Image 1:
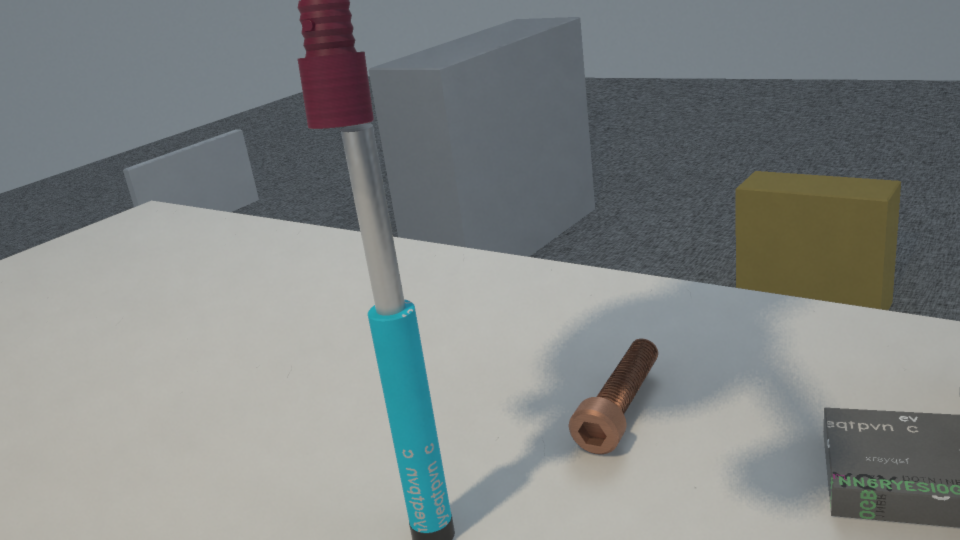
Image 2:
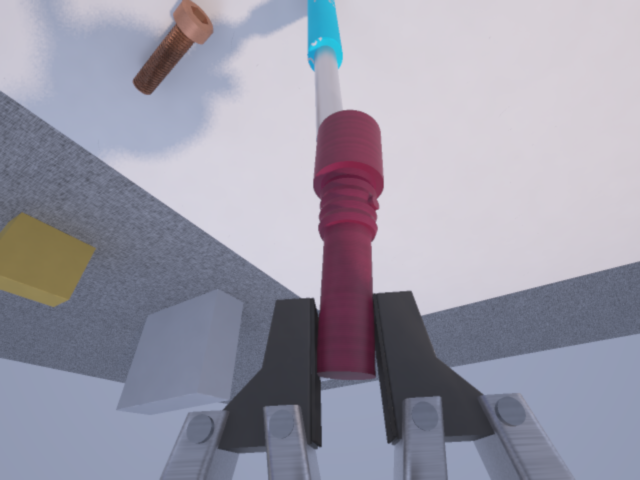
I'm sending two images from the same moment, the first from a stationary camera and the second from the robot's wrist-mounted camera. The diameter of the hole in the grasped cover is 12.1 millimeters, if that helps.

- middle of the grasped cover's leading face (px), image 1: (341, 124)
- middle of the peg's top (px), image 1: (356, 127)
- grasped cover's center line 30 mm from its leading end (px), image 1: (327, 32)
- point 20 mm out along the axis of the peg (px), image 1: (345, 69)
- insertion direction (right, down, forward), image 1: [0.13, 0.91, 0.40]
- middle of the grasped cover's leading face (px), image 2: (348, 136)
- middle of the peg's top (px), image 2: (331, 140)
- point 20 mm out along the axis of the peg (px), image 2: (334, 176)
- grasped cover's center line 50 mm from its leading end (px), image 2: (347, 265)
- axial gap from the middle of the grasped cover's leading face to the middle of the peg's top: 3.0 mm
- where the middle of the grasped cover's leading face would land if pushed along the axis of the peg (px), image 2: (348, 131)
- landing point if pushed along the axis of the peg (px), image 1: (342, 133)
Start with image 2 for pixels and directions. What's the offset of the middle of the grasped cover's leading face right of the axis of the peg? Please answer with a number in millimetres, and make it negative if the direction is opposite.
6.3
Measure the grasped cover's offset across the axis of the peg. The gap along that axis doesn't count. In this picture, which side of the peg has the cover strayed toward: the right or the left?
It has strayed toward the right.
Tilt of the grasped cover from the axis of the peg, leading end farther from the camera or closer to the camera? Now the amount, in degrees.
closer, 6.4°
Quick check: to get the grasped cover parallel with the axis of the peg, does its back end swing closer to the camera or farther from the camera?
closer
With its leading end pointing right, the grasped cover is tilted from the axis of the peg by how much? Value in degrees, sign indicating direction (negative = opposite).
5.5
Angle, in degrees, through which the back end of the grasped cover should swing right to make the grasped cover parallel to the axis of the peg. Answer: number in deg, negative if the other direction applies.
5.5
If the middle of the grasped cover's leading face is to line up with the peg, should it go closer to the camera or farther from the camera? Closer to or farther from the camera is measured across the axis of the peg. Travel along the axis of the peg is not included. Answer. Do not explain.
farther
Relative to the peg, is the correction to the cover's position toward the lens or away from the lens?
Away from the lens
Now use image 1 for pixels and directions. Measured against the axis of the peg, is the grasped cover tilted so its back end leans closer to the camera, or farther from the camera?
farther
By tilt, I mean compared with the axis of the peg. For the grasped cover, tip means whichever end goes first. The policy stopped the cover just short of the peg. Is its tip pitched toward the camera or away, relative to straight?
Its tip is pitched toward the camera.
